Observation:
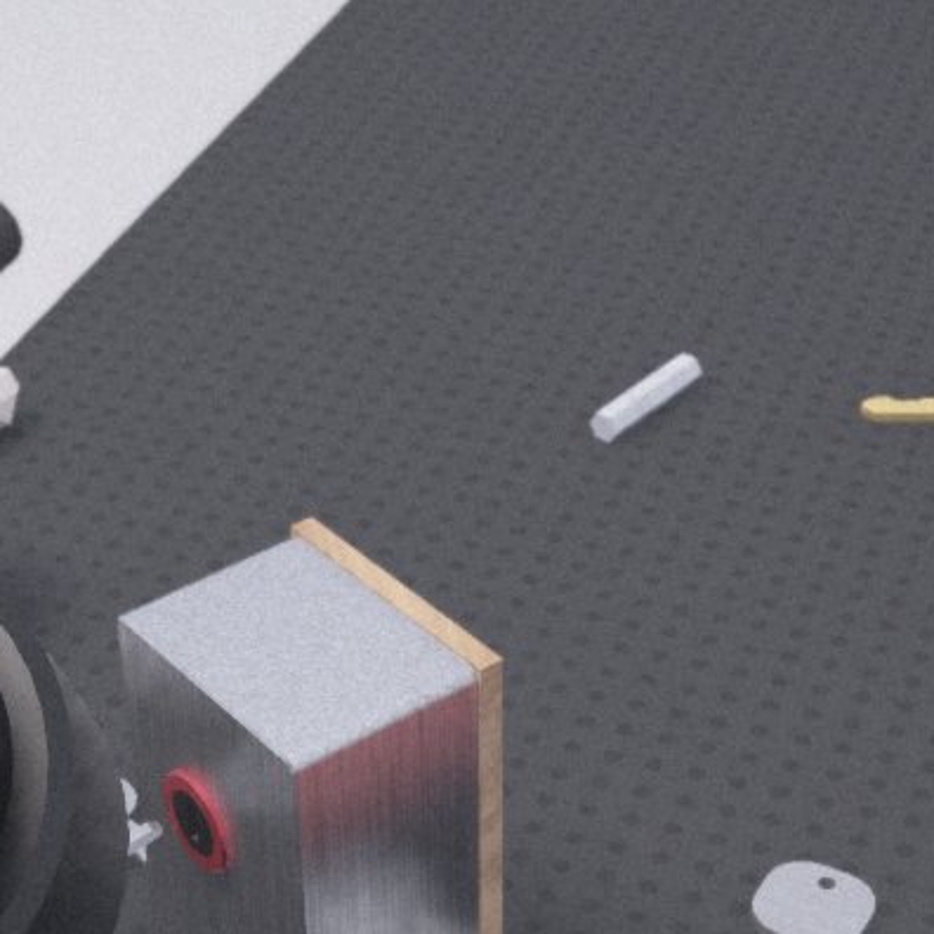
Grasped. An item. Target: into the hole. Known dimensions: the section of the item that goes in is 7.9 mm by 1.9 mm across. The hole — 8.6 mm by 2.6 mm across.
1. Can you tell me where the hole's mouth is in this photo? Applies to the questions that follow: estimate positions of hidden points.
[193, 823]
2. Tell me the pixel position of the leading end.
[159, 827]
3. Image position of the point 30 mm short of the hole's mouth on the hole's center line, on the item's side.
[55, 893]
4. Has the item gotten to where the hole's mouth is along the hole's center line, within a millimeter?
No
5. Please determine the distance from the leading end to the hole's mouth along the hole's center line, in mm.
6 mm
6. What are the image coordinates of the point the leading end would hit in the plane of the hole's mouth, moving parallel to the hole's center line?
[184, 815]
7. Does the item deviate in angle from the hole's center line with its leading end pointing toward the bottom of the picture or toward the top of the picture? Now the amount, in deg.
Up, 5 degrees
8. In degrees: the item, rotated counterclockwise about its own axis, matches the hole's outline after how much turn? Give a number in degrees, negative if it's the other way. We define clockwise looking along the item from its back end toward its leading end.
25
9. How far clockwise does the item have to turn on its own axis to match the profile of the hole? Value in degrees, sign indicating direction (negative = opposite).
-25
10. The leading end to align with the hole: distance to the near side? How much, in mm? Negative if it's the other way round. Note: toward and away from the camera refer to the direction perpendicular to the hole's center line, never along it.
2
